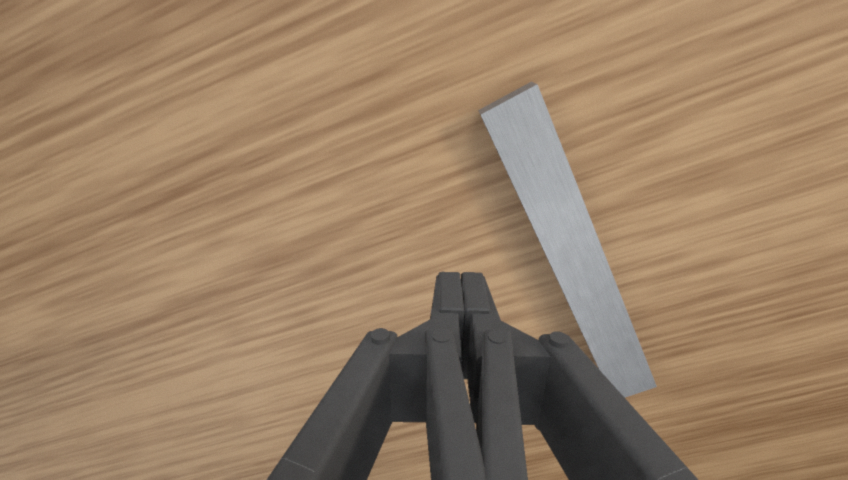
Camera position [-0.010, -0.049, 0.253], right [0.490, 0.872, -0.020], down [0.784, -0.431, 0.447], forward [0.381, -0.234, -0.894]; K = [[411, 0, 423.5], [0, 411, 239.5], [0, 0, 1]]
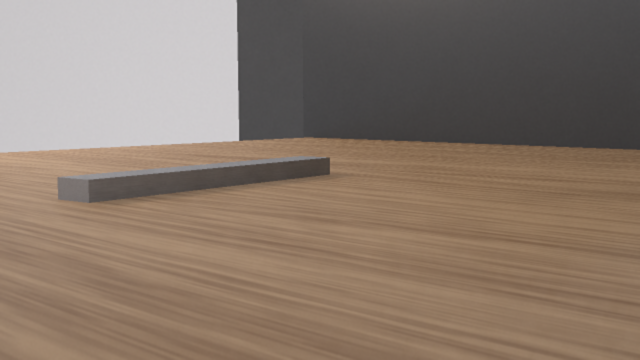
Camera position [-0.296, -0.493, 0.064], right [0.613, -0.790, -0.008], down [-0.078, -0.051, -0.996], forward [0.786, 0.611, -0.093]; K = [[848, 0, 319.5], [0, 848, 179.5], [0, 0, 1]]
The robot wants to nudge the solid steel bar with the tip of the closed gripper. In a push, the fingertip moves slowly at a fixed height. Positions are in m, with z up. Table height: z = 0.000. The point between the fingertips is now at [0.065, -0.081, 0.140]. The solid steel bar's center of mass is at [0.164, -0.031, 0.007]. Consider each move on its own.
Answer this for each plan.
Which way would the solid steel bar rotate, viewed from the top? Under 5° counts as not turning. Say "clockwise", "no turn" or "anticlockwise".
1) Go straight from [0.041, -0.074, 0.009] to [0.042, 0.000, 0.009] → clockwise
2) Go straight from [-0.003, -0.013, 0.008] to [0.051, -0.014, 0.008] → no turn
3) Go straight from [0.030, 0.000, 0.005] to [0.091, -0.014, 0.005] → no turn
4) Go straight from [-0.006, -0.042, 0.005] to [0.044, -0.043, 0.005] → no turn
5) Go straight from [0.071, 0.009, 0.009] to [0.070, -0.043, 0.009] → anticlockwise
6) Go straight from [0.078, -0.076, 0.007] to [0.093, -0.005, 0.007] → clockwise
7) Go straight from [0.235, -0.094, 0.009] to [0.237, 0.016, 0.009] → anticlockwise
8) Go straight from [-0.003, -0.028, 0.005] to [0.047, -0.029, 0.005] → no turn
